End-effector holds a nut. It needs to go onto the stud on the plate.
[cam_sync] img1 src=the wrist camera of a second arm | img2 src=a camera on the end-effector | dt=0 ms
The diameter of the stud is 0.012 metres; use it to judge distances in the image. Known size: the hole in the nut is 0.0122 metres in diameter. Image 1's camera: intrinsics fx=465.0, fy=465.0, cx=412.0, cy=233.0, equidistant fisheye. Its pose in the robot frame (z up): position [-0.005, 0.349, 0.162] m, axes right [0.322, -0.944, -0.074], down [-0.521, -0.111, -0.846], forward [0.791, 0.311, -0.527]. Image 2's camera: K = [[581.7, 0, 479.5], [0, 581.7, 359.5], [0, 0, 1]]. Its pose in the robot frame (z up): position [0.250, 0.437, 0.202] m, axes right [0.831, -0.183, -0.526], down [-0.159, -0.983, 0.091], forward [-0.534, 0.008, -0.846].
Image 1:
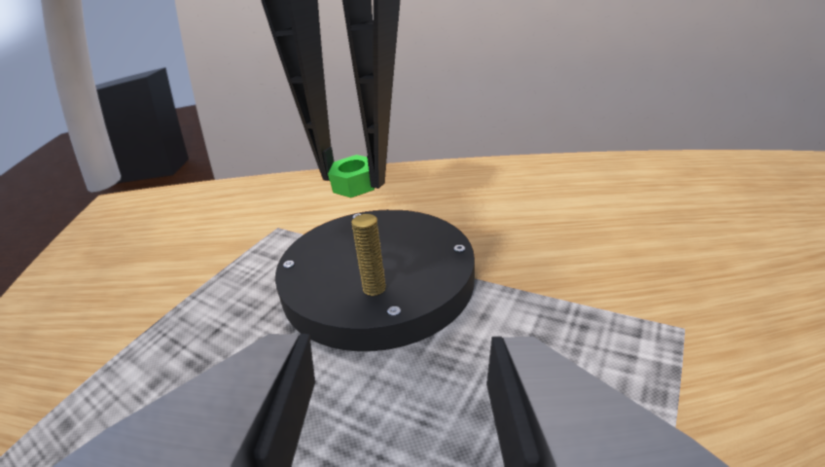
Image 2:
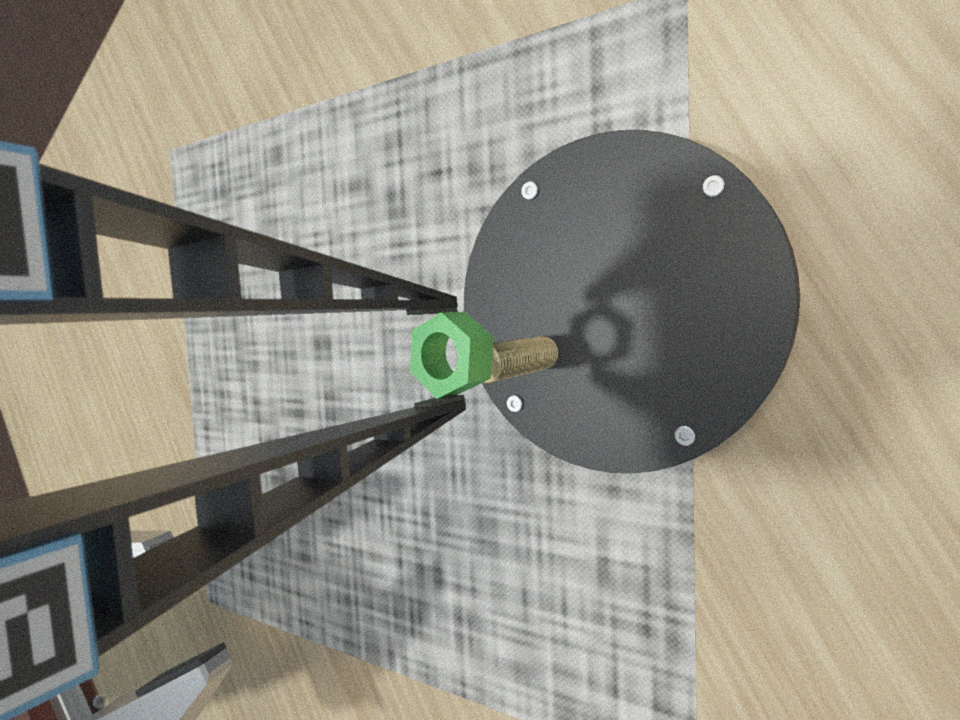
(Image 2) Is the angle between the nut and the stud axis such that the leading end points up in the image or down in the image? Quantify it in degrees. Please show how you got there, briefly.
Leading end at (463, 353)
10 mm back along its center line: (439, 355)
If it were straight, that would be at (441, 356)
The difference has a component of 0.8 px up in the image
At about 3.94 px/mm, that's 0.8 / 3.94 = 0.2 mm
Its back end leans asin(0.2 / 10) = 1° that way, so its leading end points down in the image
Answer: down, 1°

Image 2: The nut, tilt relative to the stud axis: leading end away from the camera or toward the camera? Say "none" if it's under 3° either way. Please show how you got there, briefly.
Leading end at (463, 353)
10 mm back along its center line: (439, 355)
If it were straight, that would be at (441, 356)
The difference has a component of 2.5 px away from the camera
At about 3.19 px/mm, that's 2.5 / 3.19 = 0.8 mm
Its back end leans asin(0.8 / 10) = 5° that way, so its leading end points toward the camera
Answer: toward

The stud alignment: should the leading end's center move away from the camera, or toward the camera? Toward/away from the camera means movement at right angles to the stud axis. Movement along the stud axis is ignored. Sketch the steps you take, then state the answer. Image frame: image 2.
Image 2: leading end at (463, 353), stud at (483, 363)
Image 1: leading end at (355, 185), stud at (364, 219)
Let g be the gap along the axis, d the offset away from image 2's camera, and s the offset downward in image 2
s ≈ -3.9 mm
In image 2 it looks 4.8 mm out along the axis: 0.53 g + 0.85 d + 0.02 s = 4.8
In image 1 it looks 15.8 mm out along the axis: 0.87 g - 0.43 d - 0.24 s = 15.8
Solving: g = 15.2 mm, d = -3.8 mm
Answer: away

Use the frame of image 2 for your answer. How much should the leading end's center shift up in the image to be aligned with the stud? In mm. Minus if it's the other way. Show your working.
Leading end at (463, 353), stud at (483, 363)
Gap along the axis ≈ 15.2 mm
Pushed straight on, it lands at (492, 348)
Its miss has a component of 13.5 px up in the image
Scale that way ≈ 3.43 px/mm
Offset = 13.5 / 3.43 = 3.9 mm
Answer: -3.9

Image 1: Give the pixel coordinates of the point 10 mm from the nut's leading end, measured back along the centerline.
(351, 166)

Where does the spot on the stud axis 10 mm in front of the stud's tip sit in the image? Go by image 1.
(361, 200)

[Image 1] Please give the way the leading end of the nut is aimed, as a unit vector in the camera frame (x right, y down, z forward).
[0.12, 0.81, 0.58]

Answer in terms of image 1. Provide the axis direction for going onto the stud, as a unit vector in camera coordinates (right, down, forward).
[0.07, 0.85, 0.53]

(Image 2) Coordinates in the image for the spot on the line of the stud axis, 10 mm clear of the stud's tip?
(464, 367)

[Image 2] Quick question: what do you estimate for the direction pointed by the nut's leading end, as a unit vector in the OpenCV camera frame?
[0.59, -0.08, 0.80]

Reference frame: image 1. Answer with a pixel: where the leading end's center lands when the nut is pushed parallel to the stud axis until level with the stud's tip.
(360, 214)

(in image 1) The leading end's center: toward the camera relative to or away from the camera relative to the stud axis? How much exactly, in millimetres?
away, 5.2 mm

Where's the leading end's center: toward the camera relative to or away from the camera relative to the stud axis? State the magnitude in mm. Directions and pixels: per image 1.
away, 5.2 mm
